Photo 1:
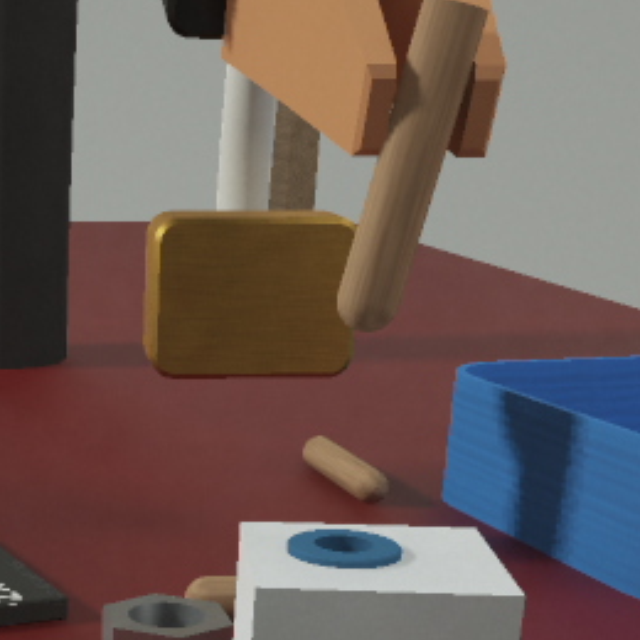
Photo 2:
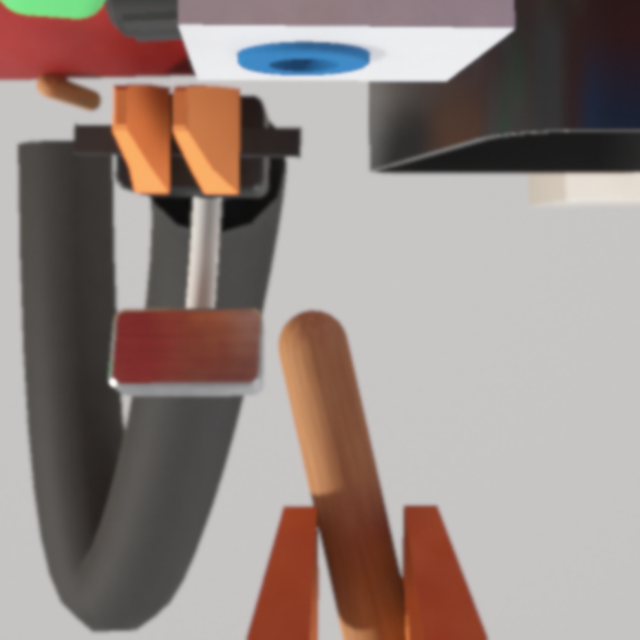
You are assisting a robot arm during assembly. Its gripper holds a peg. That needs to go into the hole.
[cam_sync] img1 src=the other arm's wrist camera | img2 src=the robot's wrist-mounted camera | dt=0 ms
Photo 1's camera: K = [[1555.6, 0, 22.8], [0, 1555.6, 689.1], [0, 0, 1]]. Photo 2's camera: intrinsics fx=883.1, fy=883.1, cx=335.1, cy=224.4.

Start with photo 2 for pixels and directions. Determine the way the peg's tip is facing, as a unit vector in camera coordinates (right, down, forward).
[-0.22, -0.98, 0.01]
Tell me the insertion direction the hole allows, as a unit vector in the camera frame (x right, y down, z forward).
[-0.01, -1.00, 0.00]
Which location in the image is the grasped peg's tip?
(305, 311)
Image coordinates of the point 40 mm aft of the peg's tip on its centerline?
(365, 575)
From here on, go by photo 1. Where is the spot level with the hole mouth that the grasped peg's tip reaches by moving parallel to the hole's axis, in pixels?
(340, 539)
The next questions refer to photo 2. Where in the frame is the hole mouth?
(303, 65)
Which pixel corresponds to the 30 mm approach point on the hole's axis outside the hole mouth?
(305, 263)
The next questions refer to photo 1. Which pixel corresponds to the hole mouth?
(344, 543)
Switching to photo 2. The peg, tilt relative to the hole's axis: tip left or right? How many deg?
Left, 12°
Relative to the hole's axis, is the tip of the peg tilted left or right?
Left
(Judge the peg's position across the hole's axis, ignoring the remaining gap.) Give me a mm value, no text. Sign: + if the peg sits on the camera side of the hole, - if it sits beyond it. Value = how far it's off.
3
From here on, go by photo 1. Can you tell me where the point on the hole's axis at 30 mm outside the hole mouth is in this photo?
(359, 375)
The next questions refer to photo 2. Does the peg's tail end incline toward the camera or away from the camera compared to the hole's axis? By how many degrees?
Toward, 1°
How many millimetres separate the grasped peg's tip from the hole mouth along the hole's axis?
37 mm
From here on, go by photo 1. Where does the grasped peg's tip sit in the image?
(359, 330)
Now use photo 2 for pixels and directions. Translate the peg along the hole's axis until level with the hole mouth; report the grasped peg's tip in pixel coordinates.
(302, 61)
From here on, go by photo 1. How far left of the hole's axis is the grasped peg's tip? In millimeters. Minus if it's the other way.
1
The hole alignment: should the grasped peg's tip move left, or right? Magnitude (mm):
Right, 1 mm
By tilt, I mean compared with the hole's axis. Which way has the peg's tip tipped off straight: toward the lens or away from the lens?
Toward the lens, by 3°.
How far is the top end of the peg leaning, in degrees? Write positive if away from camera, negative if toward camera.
+3°
